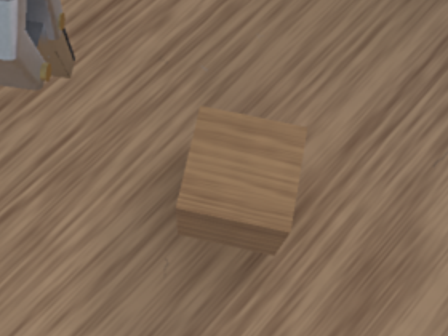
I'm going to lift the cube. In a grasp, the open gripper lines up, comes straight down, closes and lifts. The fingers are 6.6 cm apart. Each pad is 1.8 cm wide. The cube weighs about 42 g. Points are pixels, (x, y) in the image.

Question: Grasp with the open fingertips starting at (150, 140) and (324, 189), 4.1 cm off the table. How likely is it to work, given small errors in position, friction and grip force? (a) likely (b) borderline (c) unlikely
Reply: b
